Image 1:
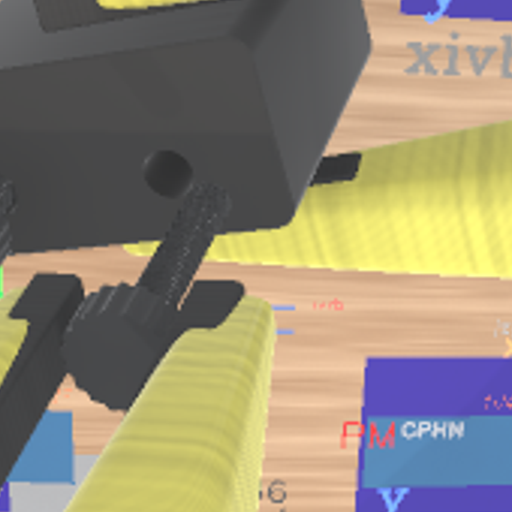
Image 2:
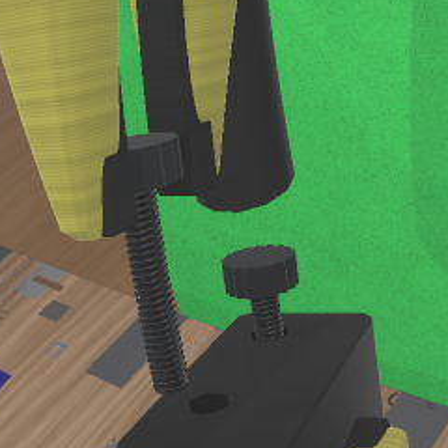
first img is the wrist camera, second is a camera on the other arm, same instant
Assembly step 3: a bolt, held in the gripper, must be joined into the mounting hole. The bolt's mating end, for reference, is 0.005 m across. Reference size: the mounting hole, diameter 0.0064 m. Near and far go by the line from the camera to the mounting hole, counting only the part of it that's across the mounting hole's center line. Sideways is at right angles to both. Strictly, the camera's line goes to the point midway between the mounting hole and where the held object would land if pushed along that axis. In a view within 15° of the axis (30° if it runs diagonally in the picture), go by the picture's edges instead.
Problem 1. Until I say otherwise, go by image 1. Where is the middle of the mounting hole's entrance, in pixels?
(168, 174)
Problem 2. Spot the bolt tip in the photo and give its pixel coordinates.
(210, 200)
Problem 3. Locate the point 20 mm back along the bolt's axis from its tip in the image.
(155, 297)
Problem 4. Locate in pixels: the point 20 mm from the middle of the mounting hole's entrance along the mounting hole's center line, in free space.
(111, 263)
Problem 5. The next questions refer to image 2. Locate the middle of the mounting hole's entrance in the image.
(209, 403)
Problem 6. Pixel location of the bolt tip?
(172, 387)
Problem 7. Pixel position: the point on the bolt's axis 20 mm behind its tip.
(144, 237)
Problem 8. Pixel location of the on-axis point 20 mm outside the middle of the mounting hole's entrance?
(183, 264)
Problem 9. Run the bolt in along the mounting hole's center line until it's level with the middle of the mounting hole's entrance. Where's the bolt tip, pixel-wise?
(181, 427)
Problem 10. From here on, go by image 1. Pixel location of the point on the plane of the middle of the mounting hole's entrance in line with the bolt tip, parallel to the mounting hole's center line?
(224, 176)
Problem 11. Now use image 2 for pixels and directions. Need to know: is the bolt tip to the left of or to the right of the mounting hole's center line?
left
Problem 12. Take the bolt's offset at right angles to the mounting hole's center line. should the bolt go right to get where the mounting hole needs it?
yes
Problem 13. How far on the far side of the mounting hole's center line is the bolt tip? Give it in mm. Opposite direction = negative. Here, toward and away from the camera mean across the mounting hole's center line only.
-5.4
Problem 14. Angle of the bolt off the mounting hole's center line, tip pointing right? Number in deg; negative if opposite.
0.0
